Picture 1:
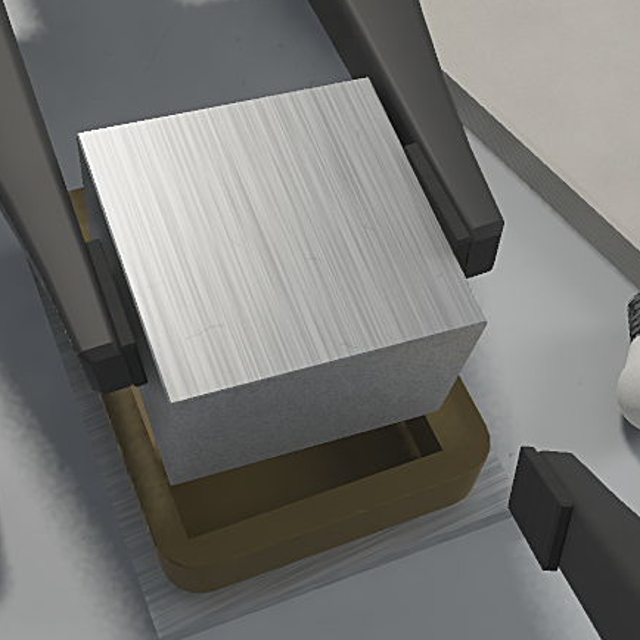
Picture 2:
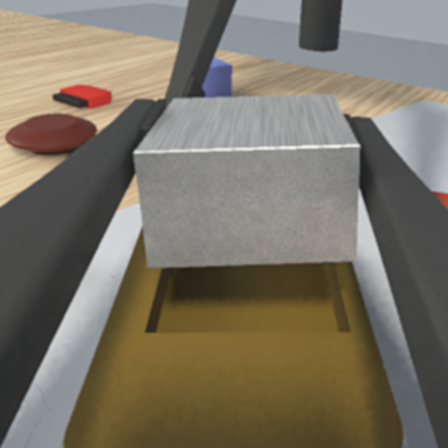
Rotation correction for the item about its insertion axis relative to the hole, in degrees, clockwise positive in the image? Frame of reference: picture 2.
-1.8
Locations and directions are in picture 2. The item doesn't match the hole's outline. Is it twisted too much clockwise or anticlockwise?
clockwise
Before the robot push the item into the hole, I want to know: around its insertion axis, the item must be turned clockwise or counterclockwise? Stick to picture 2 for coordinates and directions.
Counterclockwise
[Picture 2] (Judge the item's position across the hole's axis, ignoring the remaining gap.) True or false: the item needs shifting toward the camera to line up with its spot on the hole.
False
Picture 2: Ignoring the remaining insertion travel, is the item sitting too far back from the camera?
No.
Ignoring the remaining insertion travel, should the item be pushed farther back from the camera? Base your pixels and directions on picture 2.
Yes.
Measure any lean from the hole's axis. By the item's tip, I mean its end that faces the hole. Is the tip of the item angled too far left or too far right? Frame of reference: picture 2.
Too far right
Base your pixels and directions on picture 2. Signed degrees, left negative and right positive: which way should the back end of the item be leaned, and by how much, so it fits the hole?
+3.9°
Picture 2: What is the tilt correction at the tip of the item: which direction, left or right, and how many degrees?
Left, 3.9°
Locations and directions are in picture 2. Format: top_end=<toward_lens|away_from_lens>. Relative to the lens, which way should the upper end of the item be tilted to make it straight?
top_end=toward_lens
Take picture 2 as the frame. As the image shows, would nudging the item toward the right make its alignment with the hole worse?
Yes
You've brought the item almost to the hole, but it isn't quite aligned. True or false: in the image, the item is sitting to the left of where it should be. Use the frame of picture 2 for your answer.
False
